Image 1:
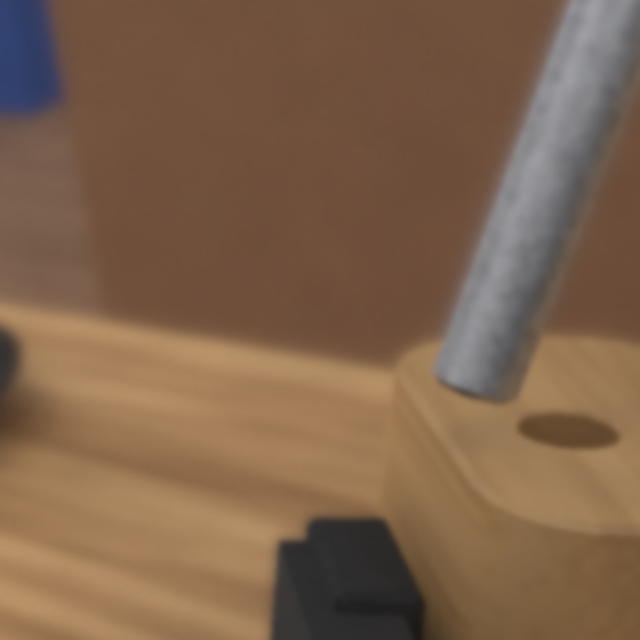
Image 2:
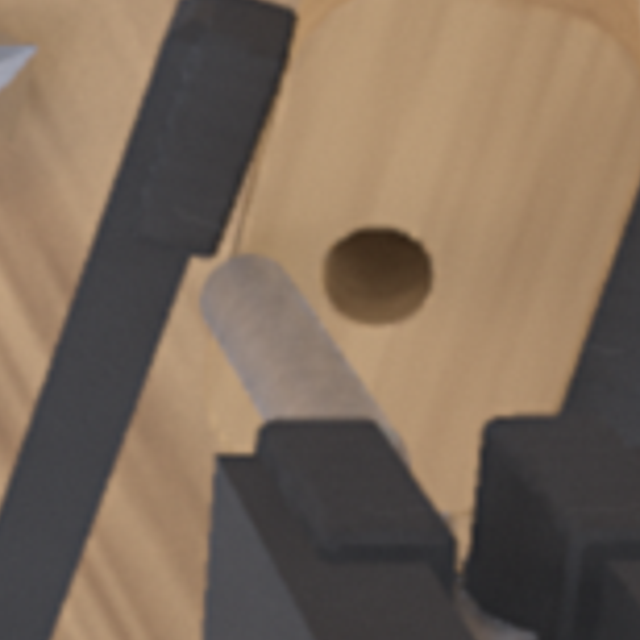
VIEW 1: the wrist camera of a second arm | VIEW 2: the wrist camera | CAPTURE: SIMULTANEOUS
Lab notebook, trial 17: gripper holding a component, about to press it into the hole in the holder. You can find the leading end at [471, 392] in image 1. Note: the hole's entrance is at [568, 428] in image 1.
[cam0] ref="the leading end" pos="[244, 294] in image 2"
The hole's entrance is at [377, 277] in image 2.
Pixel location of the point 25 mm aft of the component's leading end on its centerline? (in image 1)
[608, 32]

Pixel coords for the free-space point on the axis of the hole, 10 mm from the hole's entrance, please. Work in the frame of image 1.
[590, 294]

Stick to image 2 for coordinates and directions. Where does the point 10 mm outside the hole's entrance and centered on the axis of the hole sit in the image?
[370, 330]

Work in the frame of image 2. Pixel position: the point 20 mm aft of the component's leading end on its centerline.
[310, 399]

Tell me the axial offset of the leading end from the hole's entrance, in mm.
3.7 mm

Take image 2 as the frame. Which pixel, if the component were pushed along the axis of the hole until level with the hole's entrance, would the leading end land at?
[249, 275]

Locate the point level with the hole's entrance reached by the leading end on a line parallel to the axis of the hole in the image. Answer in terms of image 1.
[464, 441]

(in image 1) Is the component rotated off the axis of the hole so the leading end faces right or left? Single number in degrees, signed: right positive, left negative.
-12

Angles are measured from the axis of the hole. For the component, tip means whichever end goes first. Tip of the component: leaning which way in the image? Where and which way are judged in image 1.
Left

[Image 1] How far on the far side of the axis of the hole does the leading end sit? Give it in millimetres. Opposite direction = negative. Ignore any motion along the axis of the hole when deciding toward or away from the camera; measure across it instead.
-4.7

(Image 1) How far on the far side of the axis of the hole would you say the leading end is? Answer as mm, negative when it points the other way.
-4.7

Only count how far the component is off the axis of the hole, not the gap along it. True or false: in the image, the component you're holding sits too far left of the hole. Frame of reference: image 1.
True

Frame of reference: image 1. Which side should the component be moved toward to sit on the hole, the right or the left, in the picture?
right

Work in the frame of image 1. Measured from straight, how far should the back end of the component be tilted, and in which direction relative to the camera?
10°, toward the camera

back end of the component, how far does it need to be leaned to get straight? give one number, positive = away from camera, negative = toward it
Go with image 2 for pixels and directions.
+3°

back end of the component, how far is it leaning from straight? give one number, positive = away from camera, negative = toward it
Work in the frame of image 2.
-3°
